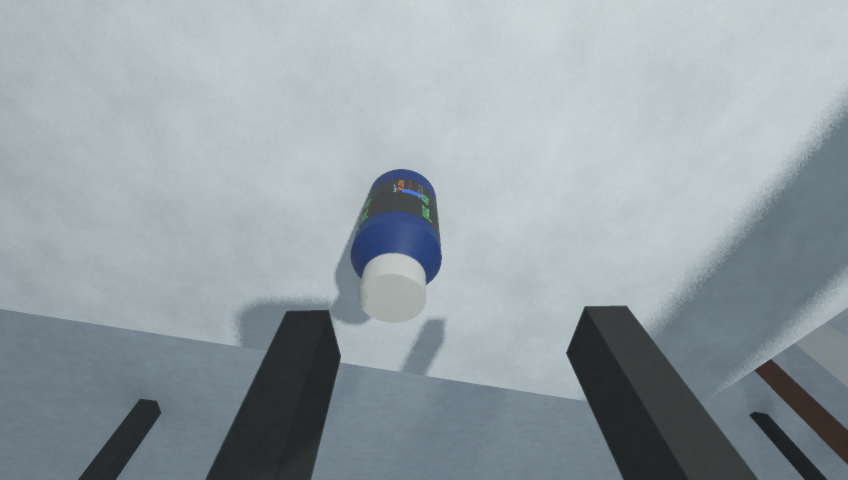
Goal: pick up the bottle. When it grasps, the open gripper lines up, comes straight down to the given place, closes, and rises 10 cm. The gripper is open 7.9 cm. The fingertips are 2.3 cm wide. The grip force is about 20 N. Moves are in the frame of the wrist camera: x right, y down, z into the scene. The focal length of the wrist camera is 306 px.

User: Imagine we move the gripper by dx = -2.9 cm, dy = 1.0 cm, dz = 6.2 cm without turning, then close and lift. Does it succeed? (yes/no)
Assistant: no

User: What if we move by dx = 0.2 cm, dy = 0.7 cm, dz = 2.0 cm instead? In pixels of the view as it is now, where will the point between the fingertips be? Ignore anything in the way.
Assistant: [455, 332]

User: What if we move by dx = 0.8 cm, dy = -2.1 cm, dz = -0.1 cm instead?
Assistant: [480, 266]

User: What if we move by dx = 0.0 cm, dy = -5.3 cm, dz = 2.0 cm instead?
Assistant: [449, 181]

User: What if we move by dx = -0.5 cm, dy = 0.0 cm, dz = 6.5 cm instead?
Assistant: [434, 294]
